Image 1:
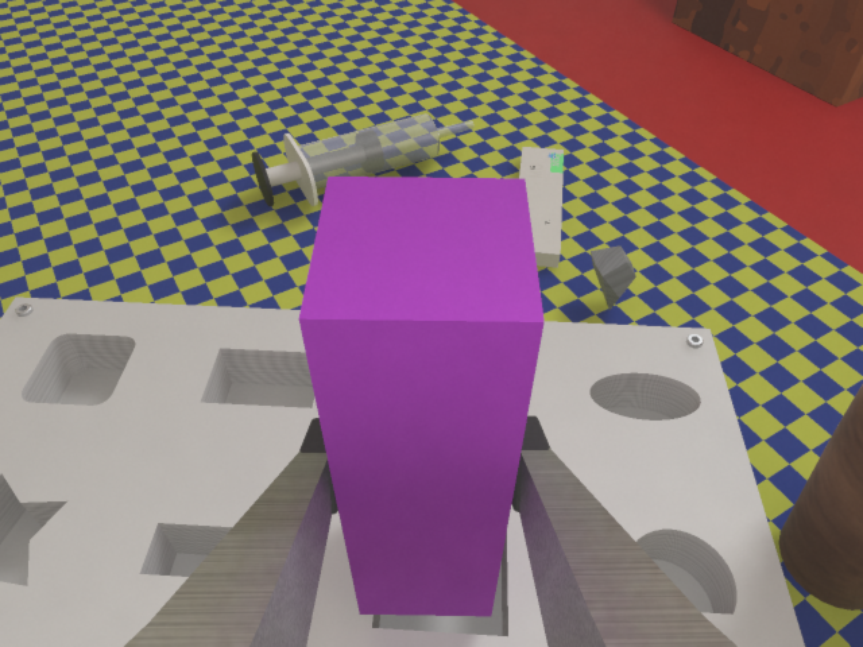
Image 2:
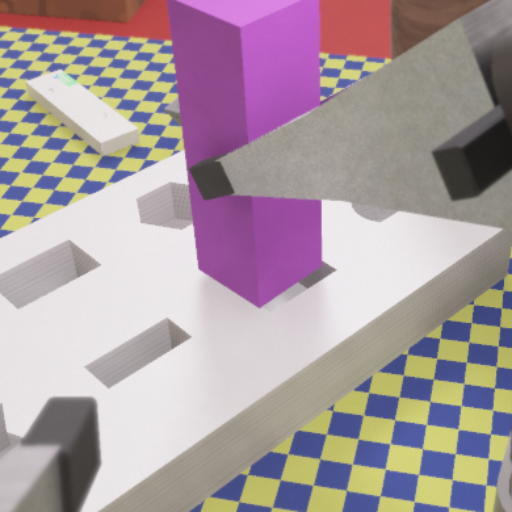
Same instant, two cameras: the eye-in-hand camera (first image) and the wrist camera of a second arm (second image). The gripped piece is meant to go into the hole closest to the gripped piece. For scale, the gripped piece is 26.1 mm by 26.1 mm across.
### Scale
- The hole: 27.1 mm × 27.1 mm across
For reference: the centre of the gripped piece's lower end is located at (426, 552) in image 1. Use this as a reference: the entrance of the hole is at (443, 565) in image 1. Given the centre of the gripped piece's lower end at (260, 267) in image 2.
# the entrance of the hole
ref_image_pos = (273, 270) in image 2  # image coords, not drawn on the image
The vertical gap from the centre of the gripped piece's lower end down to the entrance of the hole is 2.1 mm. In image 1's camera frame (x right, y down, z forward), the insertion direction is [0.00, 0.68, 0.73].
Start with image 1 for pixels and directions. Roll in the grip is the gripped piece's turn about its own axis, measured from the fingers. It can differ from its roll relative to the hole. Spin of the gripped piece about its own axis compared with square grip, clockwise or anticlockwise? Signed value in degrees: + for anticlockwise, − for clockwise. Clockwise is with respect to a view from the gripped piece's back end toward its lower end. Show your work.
Across its lower end, its midline runs from (365, 551) to (488, 553)
Square in the fingers, that would run from (365, 553) to (488, 551)
So it's rolled about 2° clockwise
=> -2
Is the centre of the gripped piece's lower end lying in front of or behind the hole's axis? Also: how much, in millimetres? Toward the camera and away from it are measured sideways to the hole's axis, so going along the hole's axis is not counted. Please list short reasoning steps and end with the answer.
Image 1: lower end at (426, 552), hole at (443, 565)
Image 2: lower end at (260, 267), hole at (273, 270)
Let g be the gap along the axis, d the offset away from image 1's camera, and s the offset to the right in image 1
s ≈ -3.5 mm
In image 1 it looks 2.5 mm out along the axis: 0.4 g + 0.92 d + 0.03 s = 2.5
In image 2 it looks 1.0 mm out along the axis: 0.78 g + 0.46 d + 0.43 s = 1.0
Solving: g = 2.1 mm, d = 1.9 mm
=> Behind, 1.9 mm
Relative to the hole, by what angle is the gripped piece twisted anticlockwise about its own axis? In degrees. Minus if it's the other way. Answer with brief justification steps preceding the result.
Across its lower end, its midline runs from (365, 551) to (488, 553)
Matched to the hole, that would run from (365, 548) to (488, 555)
So it's rolled about 3° anticlockwise
=> 3
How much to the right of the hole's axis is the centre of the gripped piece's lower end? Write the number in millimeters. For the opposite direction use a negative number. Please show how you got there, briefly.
Lower end at (426, 552), hole at (443, 565)
Gap along the axis ≈ 2.1 mm
Pushed straight in, it lands at (426, 556)
Its miss has a component of 16.5 px to the left
Scale that way ≈ 4.71 px/mm
Offset = 16.5 / 4.71 = 3.5 mm
=> -3.5
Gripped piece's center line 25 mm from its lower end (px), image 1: (426, 492)
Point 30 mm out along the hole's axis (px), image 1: (445, 494)
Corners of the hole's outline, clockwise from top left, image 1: (386, 503), (506, 510), (508, 636), (371, 627)
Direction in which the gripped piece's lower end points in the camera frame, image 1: [0.00, 0.68, 0.73]
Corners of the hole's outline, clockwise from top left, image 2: (210, 270), (276, 231), (337, 269), (270, 312)
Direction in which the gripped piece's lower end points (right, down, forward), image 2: [0.01, 0.78, 0.63]
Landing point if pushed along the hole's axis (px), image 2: (260, 272)
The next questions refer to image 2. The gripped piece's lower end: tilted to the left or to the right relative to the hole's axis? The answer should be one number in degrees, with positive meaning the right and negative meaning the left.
0
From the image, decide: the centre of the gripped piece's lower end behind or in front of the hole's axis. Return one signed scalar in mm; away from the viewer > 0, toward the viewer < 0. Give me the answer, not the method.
-0.9
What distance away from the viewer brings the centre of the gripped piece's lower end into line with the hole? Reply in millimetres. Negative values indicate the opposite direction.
0.9
